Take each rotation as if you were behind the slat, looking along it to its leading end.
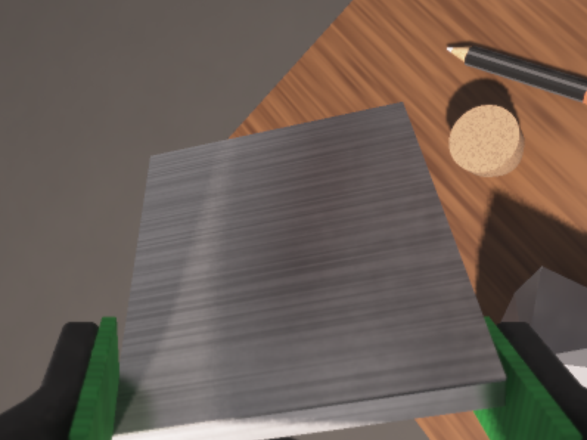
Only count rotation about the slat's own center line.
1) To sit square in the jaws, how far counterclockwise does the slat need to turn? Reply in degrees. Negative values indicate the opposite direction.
-15
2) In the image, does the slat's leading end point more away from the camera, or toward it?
Away
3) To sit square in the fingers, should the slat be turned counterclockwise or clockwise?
Clockwise
